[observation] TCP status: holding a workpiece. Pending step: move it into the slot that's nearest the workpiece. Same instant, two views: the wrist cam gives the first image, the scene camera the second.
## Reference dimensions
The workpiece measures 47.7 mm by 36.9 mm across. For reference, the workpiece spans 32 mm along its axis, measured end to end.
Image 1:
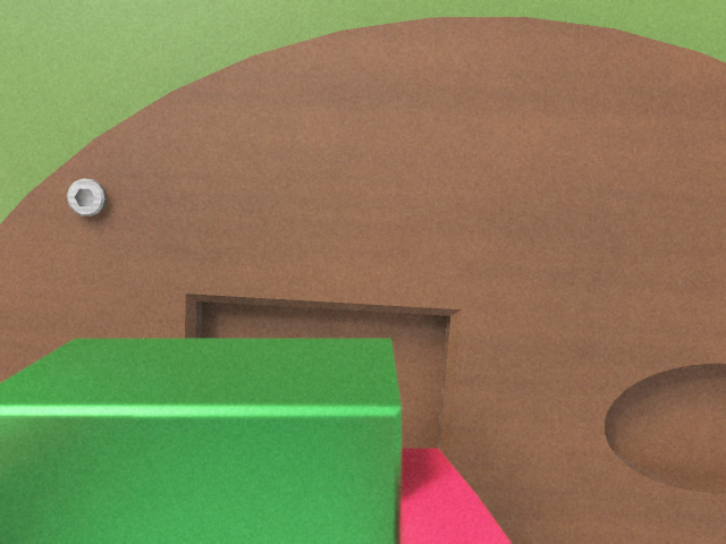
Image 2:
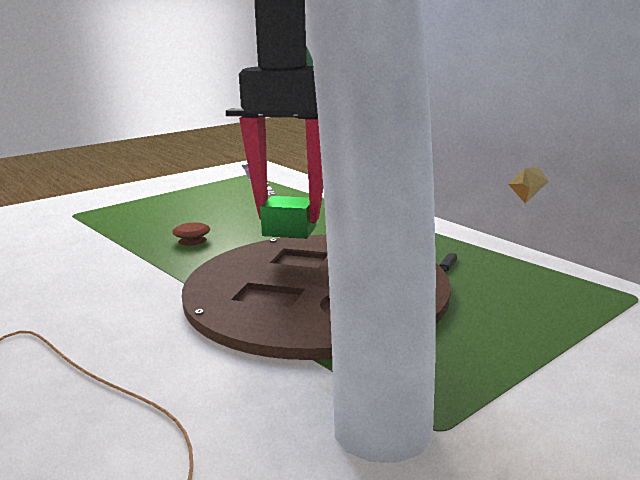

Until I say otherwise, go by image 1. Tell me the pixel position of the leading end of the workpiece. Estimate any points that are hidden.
(237, 452)
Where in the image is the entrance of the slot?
(318, 406)
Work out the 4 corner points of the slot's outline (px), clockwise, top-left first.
(194, 303), (451, 317), (436, 505), (189, 491)
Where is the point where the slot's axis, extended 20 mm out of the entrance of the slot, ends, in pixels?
(310, 446)
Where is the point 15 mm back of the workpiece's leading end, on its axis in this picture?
(217, 497)
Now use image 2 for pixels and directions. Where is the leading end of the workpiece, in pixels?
(289, 231)
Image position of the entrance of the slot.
(300, 257)
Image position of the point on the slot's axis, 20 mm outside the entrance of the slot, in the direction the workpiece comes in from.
(299, 239)
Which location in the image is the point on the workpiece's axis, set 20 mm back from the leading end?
(288, 213)
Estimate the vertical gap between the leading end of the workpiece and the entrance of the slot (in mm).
27.4
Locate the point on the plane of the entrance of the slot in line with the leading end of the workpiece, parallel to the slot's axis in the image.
(290, 256)
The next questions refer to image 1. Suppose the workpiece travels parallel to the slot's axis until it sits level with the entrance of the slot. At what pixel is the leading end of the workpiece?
(261, 395)
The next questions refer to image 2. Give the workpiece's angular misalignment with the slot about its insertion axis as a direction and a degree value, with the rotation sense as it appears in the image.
anticlockwise 3 deg
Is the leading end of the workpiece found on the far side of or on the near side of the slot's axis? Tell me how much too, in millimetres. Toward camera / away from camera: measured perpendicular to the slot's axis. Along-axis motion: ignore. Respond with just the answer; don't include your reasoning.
5.2 mm to the far side
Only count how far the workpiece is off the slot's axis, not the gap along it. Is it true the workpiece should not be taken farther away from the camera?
Yes
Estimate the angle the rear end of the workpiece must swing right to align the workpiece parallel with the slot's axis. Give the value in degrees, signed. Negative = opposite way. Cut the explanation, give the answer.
0
